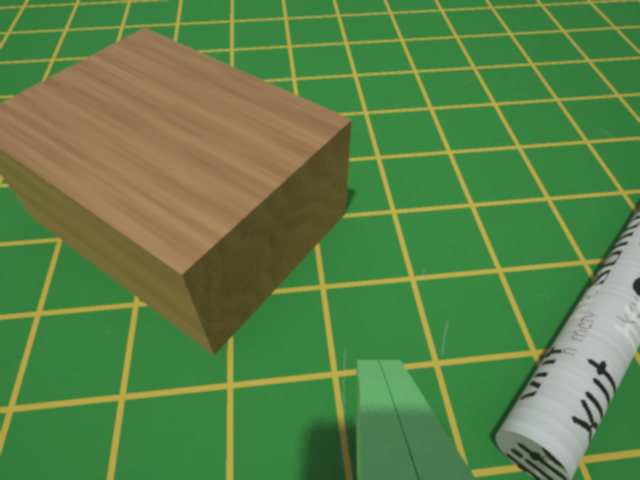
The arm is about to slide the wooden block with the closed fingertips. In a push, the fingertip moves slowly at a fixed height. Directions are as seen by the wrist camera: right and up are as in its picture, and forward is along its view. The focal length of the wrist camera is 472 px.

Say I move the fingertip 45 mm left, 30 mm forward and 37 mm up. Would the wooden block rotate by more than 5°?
No
